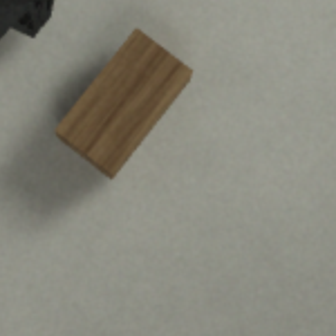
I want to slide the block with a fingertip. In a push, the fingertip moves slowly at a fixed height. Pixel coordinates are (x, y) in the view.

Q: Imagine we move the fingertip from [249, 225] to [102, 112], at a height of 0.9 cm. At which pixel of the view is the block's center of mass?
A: [124, 104]

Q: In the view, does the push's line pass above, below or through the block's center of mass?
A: Below it

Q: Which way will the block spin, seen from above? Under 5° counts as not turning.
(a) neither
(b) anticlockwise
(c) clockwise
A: c
